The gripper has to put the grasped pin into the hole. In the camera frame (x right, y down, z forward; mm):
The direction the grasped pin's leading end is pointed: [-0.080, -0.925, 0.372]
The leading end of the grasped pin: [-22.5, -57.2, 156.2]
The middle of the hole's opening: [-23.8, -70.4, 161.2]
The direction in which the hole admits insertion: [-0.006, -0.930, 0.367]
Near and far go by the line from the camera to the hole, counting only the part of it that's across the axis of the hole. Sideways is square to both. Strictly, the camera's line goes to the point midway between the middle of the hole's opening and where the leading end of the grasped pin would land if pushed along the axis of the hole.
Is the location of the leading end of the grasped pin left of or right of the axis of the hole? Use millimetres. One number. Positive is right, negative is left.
1.3
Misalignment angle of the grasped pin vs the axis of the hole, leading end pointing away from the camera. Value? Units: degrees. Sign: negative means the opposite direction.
1.1
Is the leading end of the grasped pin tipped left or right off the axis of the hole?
Left
